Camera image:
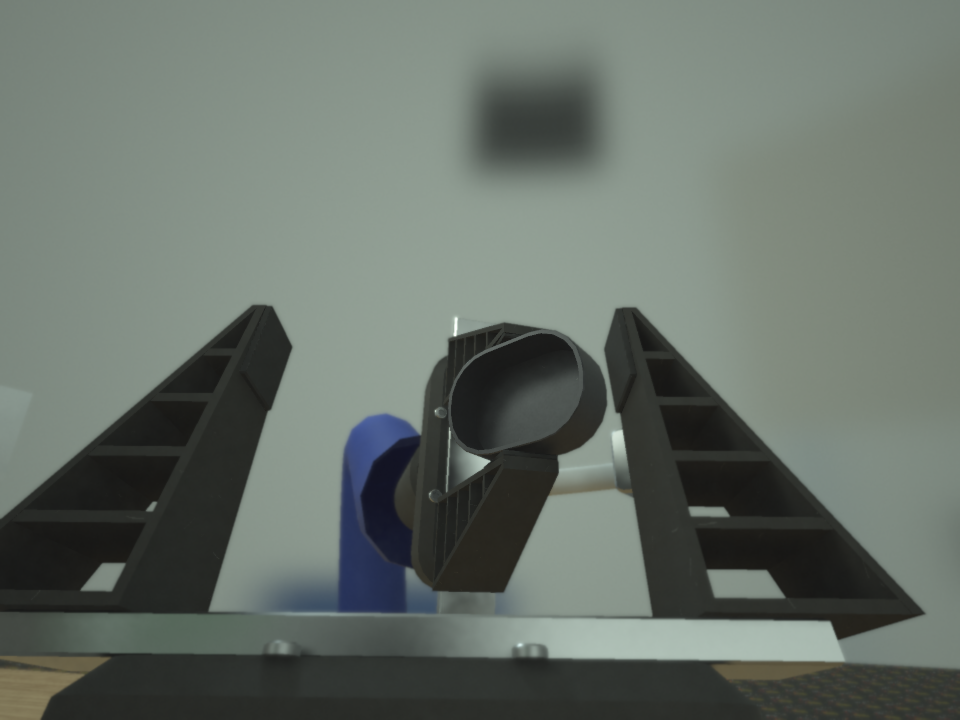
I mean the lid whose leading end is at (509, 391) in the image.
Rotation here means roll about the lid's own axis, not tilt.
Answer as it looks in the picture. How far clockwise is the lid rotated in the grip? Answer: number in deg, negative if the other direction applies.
-5
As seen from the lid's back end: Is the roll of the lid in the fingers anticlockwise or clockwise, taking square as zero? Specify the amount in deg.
5° clockwise
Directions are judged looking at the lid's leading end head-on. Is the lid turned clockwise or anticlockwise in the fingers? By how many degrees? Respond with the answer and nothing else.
5° anticlockwise
